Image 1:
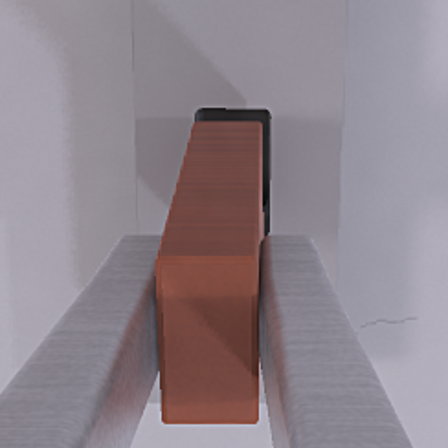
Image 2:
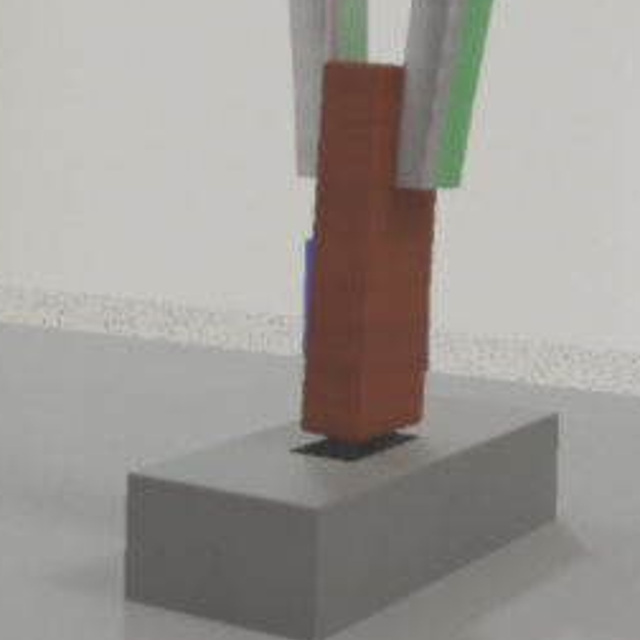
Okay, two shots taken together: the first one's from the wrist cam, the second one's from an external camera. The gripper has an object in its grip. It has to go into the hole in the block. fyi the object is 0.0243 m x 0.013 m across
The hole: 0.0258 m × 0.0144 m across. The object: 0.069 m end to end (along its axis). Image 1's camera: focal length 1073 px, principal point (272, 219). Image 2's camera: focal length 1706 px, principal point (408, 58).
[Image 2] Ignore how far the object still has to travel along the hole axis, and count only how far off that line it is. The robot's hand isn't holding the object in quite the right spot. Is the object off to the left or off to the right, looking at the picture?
It's off to the right.
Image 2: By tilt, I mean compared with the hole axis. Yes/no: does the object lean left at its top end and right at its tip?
no
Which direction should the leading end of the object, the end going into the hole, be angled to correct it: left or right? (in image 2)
right
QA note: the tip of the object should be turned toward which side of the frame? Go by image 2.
Right
